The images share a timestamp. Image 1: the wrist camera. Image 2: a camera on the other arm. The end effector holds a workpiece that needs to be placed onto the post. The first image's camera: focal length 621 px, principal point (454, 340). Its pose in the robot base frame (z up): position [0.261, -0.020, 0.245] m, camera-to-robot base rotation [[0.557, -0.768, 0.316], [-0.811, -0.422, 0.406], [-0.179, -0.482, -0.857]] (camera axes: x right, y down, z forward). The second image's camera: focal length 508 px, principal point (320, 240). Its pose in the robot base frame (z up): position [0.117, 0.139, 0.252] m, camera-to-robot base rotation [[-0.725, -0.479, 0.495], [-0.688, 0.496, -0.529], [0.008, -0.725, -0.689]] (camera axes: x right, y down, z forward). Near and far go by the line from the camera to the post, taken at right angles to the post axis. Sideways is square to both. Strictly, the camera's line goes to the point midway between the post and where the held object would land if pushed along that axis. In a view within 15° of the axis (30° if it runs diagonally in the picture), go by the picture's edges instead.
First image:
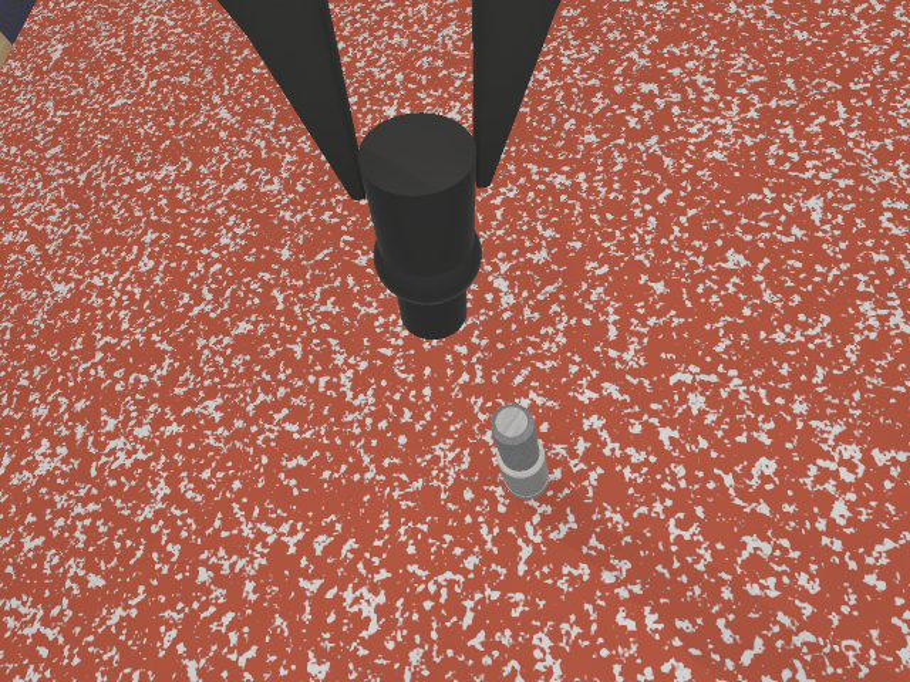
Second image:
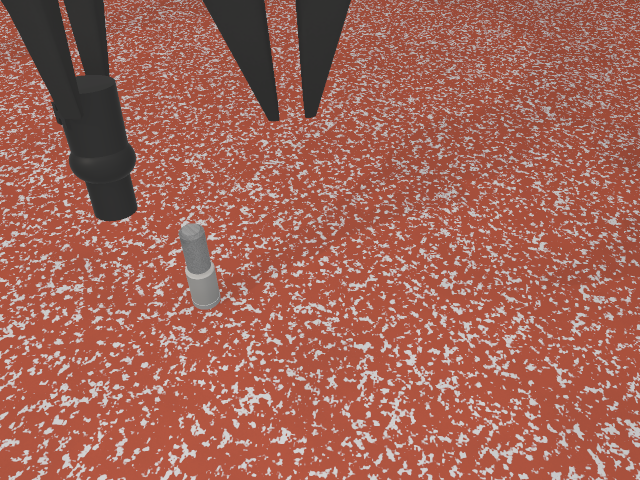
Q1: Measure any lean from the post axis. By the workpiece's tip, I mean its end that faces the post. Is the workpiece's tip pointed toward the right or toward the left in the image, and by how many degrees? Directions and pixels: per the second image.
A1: Toward the left, 3°
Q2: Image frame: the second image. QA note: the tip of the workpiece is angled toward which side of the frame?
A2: Left
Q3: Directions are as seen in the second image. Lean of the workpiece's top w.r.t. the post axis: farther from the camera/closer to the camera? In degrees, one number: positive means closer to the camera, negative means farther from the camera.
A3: -8
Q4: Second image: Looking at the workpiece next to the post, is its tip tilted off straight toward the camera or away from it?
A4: Its tip is tilted off toward the camera.
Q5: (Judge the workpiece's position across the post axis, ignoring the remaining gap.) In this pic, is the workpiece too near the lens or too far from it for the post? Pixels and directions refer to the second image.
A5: Too near
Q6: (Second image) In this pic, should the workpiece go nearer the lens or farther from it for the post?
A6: Farther
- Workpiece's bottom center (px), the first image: (433, 311)
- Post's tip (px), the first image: (511, 421)
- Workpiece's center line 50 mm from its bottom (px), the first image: (421, 196)
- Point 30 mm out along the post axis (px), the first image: (500, 381)
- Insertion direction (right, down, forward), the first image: [0.18, 0.48, 0.86]
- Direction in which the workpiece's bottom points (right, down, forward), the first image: [0.03, 0.51, 0.86]
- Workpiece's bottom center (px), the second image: (116, 210)
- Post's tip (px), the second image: (190, 229)
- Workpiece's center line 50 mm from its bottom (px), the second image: (91, 114)
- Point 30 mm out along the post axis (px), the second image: (181, 186)
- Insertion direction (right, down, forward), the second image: [-0.01, 0.72, 0.69]
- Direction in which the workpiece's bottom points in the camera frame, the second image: [-0.01, 0.82, 0.57]
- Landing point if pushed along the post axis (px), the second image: (129, 248)
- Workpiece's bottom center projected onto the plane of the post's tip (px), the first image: (449, 352)
